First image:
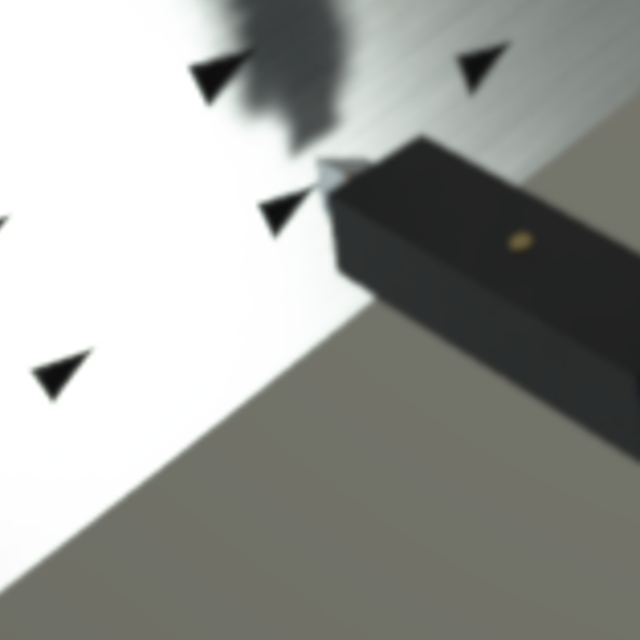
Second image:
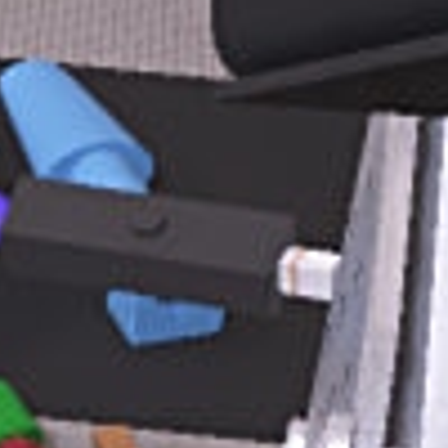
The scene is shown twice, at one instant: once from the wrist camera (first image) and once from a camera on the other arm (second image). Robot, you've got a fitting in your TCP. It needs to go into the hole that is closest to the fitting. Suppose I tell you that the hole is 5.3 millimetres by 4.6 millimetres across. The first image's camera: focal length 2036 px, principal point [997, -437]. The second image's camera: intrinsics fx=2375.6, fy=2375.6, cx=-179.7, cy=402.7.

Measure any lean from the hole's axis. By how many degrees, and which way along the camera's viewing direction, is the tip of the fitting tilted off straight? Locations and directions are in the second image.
13.1° toward the camera
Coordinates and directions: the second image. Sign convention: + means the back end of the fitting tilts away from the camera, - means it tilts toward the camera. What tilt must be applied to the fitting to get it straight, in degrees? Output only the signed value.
-13.1
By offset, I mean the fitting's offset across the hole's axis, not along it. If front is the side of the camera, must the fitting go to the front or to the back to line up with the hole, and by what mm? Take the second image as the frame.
To the front, 4 mm.
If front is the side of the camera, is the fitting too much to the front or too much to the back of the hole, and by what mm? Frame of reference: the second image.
Too much to the back, 4 mm.
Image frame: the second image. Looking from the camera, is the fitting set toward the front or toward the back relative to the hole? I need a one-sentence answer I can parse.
It is set toward the back.
